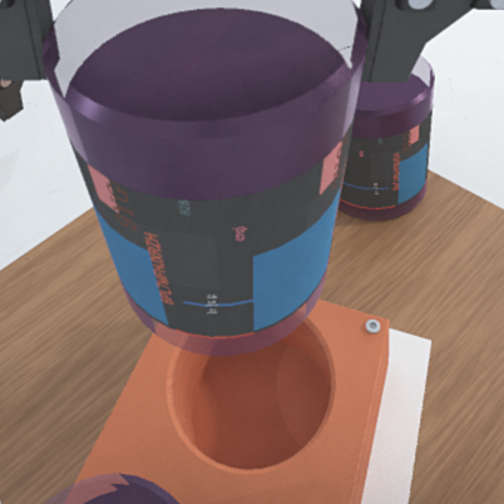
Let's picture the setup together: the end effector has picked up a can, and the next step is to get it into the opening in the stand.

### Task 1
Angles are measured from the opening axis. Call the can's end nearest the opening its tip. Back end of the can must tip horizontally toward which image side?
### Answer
Left
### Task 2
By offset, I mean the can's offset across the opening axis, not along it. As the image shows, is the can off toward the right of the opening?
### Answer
Yes
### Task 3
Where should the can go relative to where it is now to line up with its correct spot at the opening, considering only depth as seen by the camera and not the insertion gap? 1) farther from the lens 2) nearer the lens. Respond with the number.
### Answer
2
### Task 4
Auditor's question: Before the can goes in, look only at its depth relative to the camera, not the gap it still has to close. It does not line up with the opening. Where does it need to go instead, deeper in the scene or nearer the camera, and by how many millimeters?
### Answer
Nearer the camera, 1.3 mm
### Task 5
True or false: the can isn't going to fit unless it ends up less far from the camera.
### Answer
True
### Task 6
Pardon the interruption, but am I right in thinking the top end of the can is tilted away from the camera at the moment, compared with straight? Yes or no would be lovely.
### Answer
No
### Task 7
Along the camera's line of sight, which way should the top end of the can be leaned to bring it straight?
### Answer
Away from the camera
